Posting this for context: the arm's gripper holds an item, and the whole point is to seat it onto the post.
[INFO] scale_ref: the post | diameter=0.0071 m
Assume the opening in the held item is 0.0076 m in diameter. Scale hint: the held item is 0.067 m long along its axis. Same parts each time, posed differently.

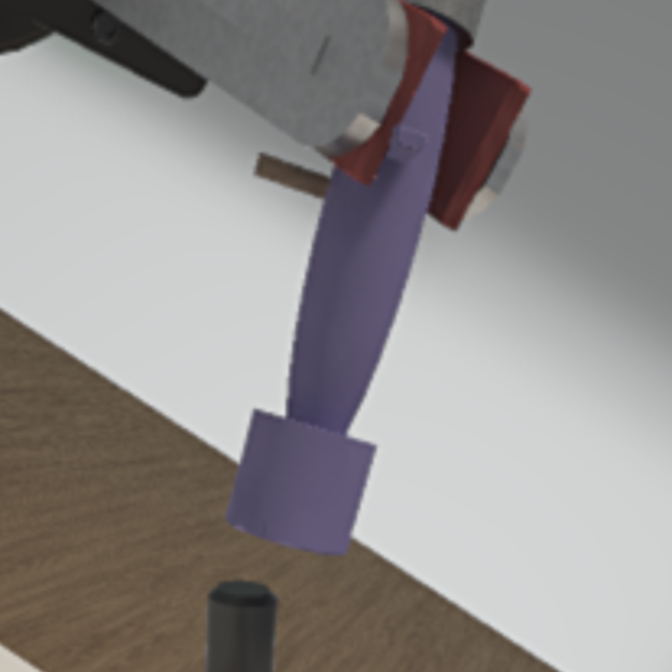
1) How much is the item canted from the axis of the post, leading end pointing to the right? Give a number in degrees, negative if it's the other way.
-11

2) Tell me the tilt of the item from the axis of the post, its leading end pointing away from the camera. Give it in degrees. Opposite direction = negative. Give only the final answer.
-7
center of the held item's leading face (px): (285, 537)
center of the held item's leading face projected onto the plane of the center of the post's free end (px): (282, 591)

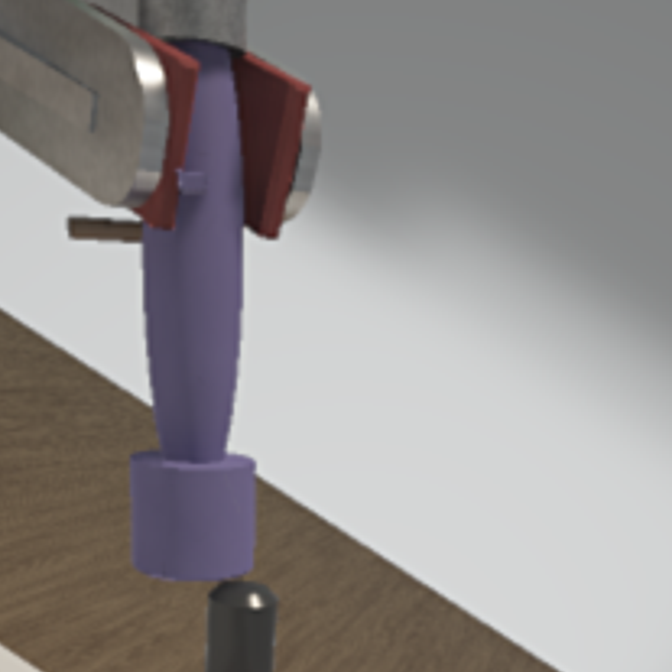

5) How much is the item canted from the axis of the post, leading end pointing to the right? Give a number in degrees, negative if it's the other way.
2

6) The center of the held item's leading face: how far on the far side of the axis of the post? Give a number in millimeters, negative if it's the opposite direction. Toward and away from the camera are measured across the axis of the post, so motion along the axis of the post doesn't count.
4.3

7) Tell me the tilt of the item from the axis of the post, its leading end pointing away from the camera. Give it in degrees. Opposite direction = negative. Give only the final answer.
-1
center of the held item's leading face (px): (193, 566)
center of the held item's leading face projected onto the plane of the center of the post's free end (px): (193, 572)
